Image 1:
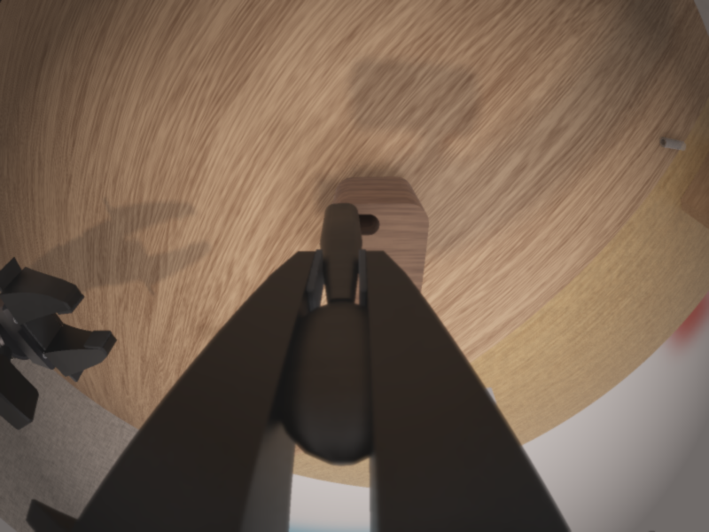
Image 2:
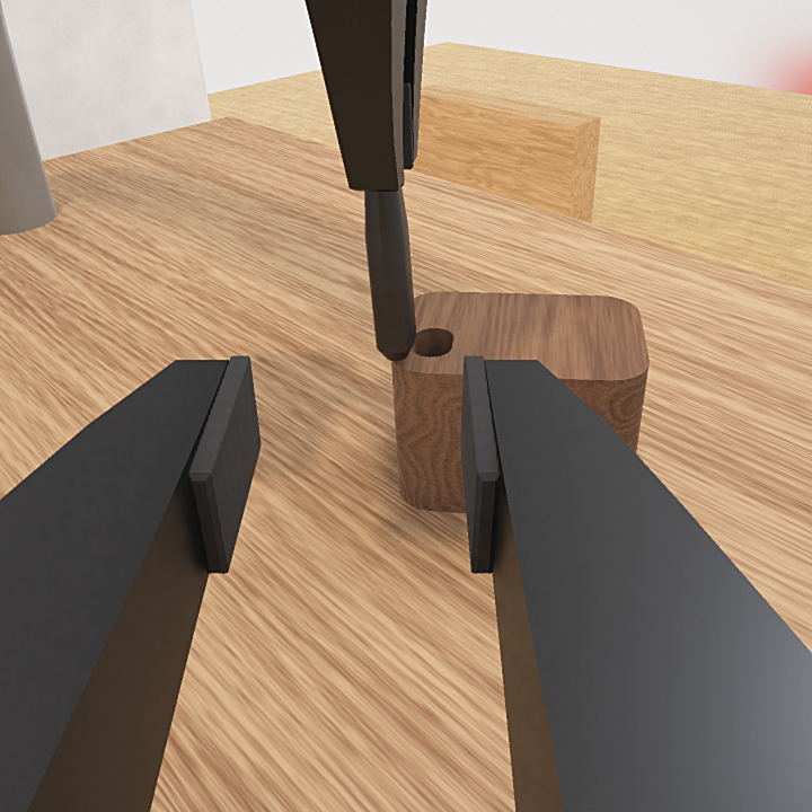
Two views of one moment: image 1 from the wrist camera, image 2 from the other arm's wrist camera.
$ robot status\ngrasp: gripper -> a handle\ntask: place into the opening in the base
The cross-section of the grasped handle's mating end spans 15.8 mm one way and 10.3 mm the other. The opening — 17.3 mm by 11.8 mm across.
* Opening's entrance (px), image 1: (362, 225)
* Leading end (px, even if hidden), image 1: (341, 210)
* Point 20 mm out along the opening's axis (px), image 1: (362, 244)
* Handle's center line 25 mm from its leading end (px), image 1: (341, 231)
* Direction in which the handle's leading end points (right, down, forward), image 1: [-0.05, -0.52, 0.85]
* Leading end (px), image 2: (397, 353)
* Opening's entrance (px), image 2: (432, 342)
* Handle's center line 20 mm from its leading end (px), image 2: (391, 286)
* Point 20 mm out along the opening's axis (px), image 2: (430, 279)
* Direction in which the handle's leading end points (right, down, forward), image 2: [0.07, 0.86, 0.50]
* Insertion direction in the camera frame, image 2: [0.04, 0.83, 0.56]
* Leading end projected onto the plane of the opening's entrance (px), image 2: (398, 358)
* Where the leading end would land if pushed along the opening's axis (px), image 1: (341, 209)
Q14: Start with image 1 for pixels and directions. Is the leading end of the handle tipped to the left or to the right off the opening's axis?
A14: Left
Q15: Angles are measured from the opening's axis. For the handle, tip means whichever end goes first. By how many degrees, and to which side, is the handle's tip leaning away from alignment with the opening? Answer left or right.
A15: 3 degrees, left
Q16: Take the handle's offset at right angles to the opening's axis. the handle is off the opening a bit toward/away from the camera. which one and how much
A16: toward, 7.7 mm
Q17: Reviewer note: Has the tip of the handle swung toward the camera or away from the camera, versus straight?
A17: The tip has swung 3° away from the camera.
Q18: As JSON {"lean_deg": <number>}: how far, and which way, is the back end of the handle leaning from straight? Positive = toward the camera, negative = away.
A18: {"lean_deg": 3}
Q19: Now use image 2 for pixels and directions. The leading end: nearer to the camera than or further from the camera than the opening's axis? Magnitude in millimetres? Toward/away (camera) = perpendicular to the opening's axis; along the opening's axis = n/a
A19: 8.4 mm nearer
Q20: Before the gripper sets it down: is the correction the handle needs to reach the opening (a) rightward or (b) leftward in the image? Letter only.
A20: a
